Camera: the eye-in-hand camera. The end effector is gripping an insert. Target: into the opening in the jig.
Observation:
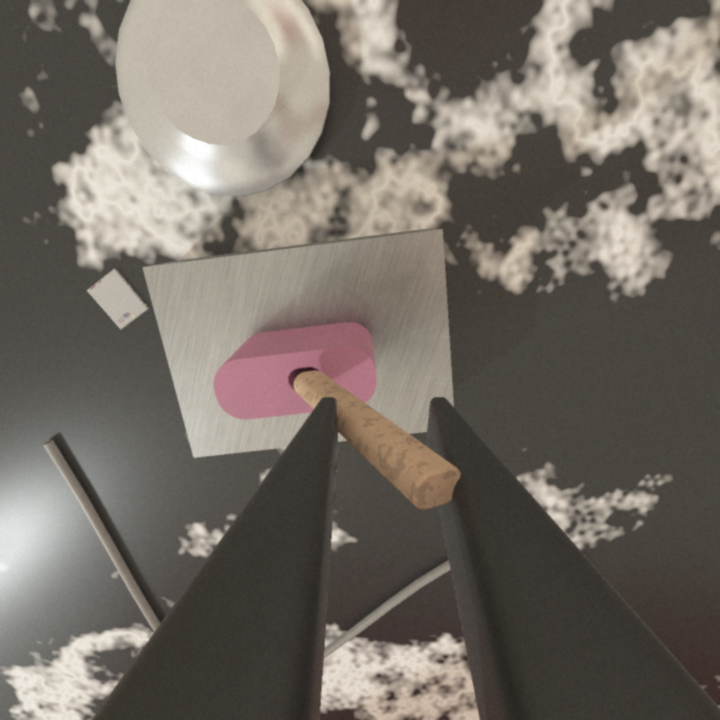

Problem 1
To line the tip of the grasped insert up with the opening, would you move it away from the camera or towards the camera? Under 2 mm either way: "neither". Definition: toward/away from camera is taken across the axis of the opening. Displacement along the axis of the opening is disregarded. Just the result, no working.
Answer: neither
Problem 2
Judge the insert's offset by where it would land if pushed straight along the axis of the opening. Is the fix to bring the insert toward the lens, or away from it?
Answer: Away from the lens, 1 mm.
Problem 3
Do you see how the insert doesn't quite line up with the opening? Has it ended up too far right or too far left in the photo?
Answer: It's ended up too far right.
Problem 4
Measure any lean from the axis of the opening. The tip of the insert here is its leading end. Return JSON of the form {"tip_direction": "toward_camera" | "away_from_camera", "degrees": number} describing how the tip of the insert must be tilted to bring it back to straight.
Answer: {"tip_direction": "toward_camera", "degrees": 11}
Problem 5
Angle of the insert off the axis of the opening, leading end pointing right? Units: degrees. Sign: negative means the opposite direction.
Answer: -24
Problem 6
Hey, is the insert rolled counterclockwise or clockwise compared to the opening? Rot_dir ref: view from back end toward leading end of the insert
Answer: Clockwise
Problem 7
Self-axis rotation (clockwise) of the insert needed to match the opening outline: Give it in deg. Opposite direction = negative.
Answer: -7
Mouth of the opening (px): (305, 379)
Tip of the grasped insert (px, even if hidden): (309, 382)
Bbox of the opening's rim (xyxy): [288, 367, 322, 391]
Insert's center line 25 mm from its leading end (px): (337, 405)
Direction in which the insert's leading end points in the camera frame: [-0.44, -0.23, 0.87]
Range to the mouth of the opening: 15.8 cm
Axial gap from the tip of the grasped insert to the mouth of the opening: 4 mm
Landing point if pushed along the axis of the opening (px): (310, 378)
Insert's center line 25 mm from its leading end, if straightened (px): (300, 411)
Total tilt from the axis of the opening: 26°
